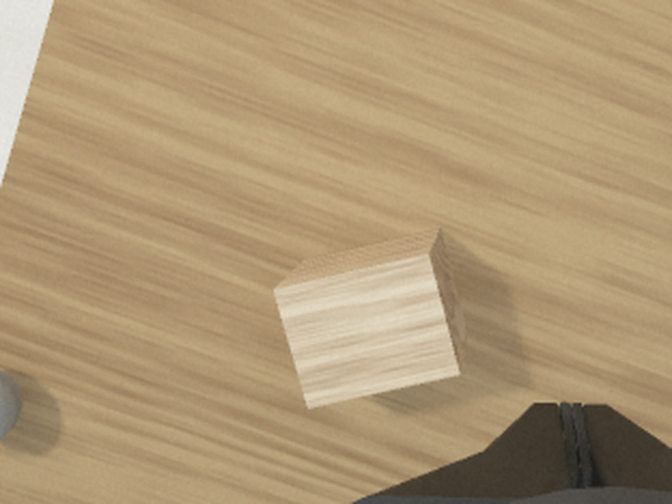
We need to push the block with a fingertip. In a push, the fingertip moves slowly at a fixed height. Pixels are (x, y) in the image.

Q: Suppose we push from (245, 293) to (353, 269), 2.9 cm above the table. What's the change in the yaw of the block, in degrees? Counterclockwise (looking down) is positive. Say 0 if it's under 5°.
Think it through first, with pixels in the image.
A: In the image, it goes mostly right.
The center of mass is at (378, 313). Projected to the push's height, it's at (374, 319).
The push's line passes above the center of mass.
Pushing right, above the center of mass, turns it clockwise.
Answer: -35
